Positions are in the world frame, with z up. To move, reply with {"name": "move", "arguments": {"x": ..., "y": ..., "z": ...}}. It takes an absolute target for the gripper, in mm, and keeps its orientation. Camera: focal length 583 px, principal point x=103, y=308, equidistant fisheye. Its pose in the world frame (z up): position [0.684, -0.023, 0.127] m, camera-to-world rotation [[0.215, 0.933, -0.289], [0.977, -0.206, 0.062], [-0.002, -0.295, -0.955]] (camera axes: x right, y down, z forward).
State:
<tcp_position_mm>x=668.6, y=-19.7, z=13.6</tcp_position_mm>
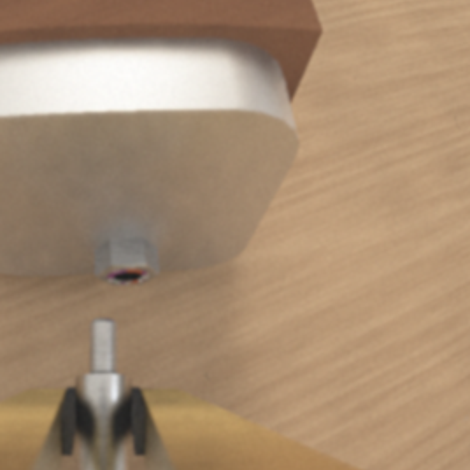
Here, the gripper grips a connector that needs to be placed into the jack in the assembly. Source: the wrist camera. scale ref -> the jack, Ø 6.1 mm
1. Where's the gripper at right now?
x=668.6, y=-19.7, z=13.6
